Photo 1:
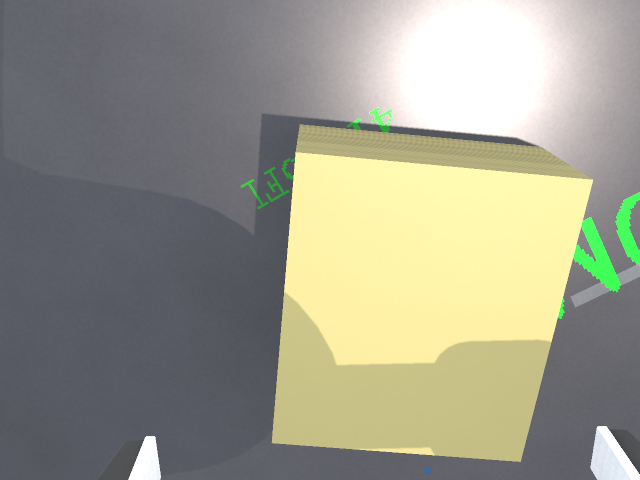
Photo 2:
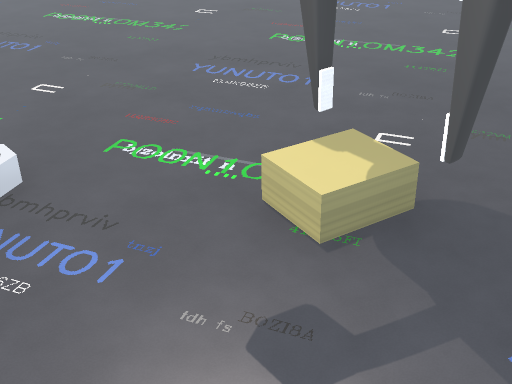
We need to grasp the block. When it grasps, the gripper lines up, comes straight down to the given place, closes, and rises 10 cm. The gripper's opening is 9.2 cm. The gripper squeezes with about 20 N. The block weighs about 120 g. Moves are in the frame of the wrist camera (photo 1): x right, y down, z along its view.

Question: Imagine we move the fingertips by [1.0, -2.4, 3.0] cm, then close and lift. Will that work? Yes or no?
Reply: Yes
